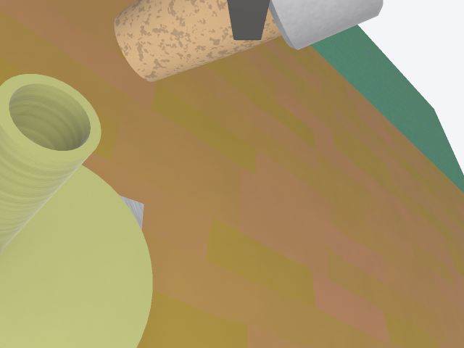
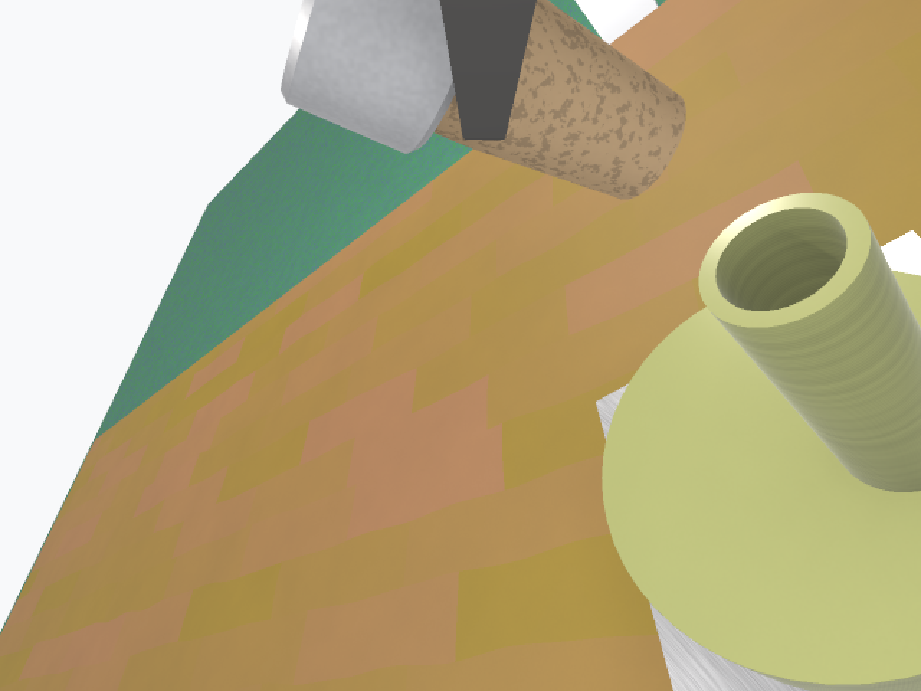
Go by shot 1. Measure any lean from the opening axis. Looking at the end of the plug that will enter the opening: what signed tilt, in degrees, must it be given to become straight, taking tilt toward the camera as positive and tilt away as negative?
-5°

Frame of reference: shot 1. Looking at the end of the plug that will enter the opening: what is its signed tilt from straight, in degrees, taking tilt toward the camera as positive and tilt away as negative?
5°

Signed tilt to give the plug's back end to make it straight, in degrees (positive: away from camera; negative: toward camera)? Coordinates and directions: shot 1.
-5°

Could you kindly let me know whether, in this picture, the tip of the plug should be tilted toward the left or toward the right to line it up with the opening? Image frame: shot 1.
The tip should be tilted toward the right.

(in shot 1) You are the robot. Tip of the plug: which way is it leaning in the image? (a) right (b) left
b

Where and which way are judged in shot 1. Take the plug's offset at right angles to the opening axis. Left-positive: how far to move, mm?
5.6 mm

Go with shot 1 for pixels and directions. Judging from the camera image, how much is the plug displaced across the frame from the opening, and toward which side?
5.6 mm toward the right

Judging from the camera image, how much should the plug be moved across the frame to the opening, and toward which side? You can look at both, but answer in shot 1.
5.6 mm toward the left
